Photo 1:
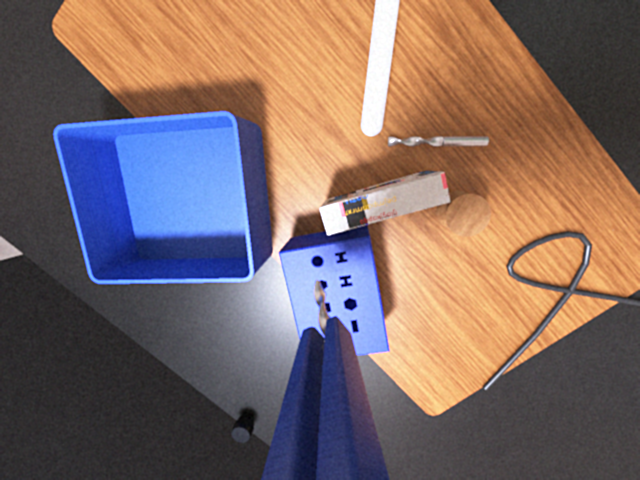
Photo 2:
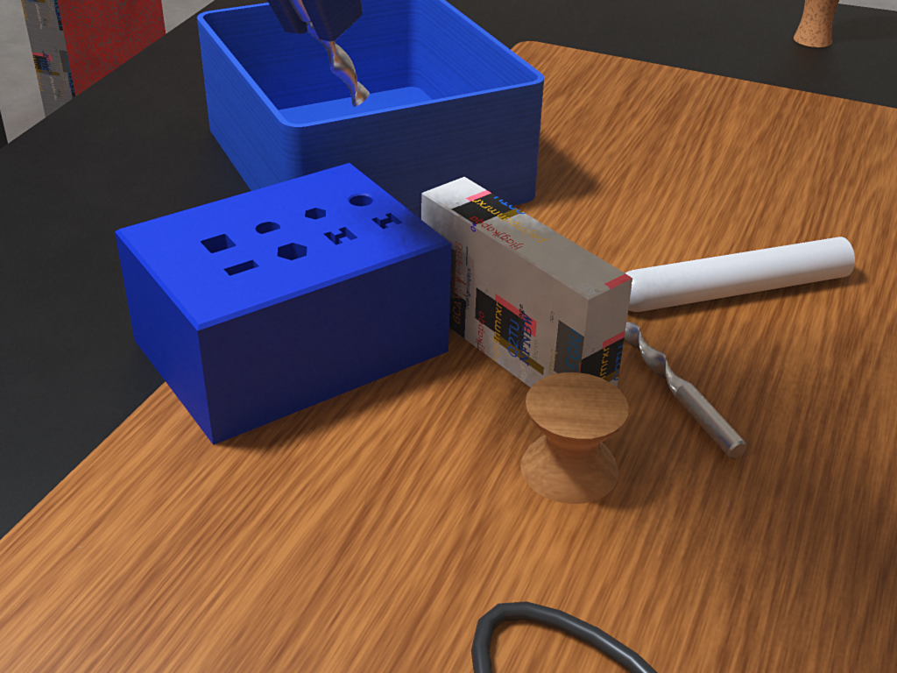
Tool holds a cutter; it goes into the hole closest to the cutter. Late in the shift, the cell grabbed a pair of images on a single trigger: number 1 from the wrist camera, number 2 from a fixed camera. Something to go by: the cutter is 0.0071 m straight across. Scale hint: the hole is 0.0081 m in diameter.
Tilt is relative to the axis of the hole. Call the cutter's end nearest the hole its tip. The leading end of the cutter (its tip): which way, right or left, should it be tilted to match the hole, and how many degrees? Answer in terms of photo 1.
Right, 21.2°
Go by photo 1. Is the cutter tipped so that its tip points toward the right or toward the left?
Its tip points toward the left.
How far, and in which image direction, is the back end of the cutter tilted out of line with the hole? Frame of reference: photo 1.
21.2° to the right
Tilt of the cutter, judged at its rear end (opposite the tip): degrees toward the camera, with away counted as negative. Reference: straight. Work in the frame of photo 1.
-22.7°
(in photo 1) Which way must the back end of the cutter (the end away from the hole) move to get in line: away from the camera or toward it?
Toward it
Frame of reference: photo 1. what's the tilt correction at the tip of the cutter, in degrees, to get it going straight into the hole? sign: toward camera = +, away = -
-22.7°
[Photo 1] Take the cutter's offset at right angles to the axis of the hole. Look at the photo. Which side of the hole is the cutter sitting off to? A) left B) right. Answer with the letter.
B
